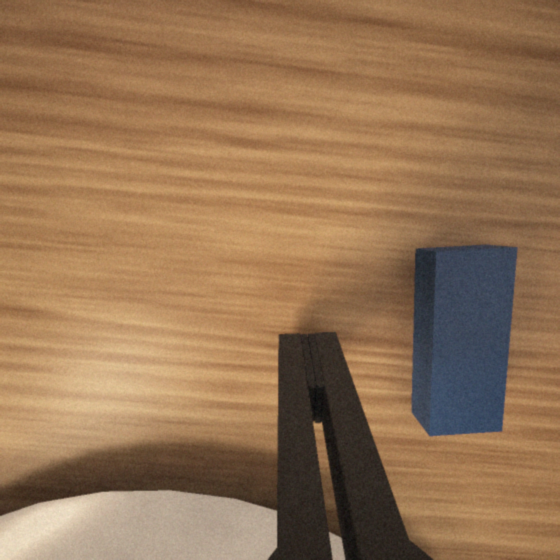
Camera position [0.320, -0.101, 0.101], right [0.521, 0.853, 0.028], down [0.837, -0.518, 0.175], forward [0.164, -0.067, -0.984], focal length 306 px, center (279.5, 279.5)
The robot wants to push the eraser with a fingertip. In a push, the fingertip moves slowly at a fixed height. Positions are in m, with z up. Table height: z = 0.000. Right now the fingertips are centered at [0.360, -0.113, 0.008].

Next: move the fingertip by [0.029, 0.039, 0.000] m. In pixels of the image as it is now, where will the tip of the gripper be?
[452, 361]

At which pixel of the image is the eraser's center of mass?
[458, 339]

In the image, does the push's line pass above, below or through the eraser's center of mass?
Below it

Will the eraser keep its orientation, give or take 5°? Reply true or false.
false
